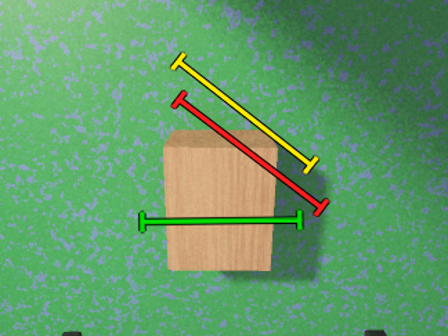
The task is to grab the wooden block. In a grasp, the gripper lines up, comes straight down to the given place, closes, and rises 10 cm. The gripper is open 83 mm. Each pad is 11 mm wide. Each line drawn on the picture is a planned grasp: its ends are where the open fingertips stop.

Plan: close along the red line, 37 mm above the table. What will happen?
It slips out as the fingers close.
